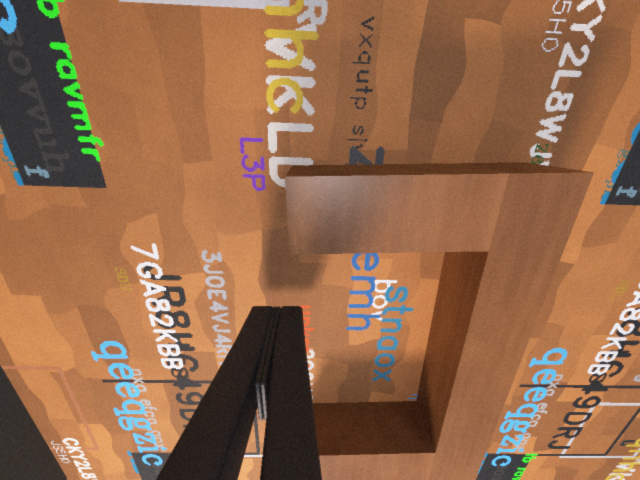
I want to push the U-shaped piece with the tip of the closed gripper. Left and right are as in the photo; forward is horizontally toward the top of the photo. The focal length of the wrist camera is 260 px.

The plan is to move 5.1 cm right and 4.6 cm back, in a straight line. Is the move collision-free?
Yes.

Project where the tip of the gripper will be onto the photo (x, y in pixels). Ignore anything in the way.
[380, 390]

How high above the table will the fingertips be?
1.2 cm
